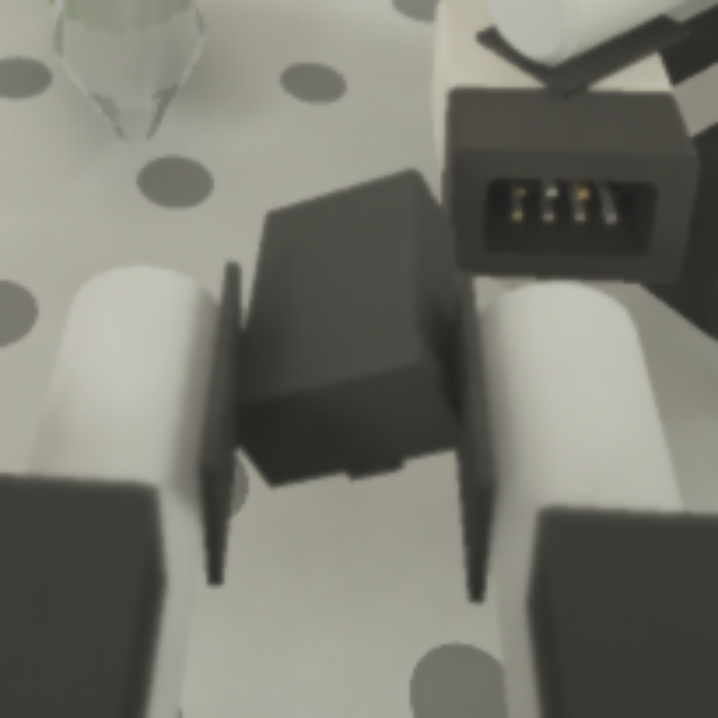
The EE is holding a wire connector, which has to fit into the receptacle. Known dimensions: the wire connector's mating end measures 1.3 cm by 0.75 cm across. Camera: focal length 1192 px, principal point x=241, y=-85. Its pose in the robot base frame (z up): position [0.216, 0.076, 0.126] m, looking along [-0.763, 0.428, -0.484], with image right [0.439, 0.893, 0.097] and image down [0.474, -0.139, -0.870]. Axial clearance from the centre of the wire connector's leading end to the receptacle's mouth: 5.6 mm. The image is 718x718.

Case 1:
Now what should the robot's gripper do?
Tilt the wire connector's tail end 4 degrees to the right, pivoting on its leading end. Turn it 27 degrees clockwise, as seen from its tail end. Move the wire connector 16.1 mm to the right and 6.1 mm away from the viewer. Then guide it straight in.

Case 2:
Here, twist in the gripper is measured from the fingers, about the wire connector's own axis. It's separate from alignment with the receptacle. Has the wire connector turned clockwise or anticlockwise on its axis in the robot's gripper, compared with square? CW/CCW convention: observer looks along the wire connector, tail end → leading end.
anticlockwise

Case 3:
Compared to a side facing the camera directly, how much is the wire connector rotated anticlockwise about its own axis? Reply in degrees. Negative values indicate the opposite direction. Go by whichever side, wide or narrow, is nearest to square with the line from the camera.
30

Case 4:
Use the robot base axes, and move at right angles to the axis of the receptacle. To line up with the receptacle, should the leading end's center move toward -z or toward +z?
-z

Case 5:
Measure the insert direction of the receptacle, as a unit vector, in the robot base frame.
[-0.85, 0.52, -0.01]

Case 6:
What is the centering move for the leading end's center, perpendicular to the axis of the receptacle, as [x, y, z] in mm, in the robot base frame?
[8.9, 14.6, -1.5]

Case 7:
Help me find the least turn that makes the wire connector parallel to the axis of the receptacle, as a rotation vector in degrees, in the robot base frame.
[-1, -2, 3]

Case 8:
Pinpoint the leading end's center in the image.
x=359, y=222

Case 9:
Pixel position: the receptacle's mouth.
x=568, y=218

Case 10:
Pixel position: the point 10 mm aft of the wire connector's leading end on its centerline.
x=350, y=325

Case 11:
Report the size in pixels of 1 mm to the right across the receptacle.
12.8

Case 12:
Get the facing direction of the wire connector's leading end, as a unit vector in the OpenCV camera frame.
[0.15, -0.49, 0.86]

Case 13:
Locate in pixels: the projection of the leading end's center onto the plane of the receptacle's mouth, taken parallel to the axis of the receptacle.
x=359, y=174

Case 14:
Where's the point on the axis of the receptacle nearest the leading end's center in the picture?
x=580, y=268

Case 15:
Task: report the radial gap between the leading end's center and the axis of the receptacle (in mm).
17.2
